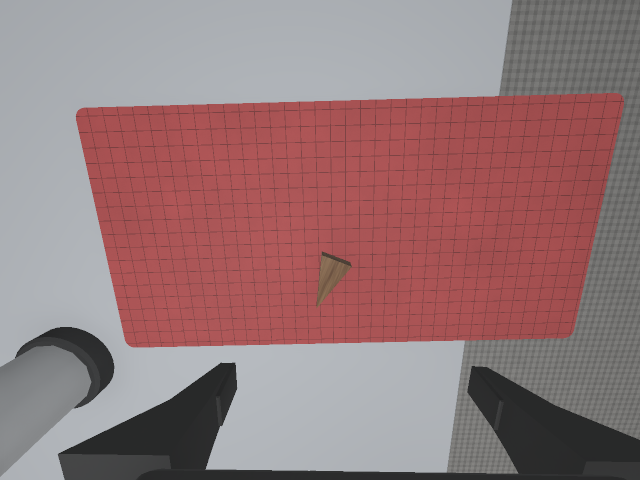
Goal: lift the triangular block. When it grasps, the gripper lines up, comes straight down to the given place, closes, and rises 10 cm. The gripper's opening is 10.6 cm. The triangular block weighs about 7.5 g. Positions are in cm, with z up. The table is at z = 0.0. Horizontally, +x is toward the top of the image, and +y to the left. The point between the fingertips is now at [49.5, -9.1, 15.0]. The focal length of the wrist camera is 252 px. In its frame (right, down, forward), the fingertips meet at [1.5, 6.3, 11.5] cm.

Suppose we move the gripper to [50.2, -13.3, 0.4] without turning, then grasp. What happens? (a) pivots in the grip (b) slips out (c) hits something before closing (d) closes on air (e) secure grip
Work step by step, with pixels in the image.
Open fingertips: [324, 262] and [429, 264]
Their height above the table: 0.4 cm
Way in: a finger hits the triangular block at [323, 272].
Answer: c
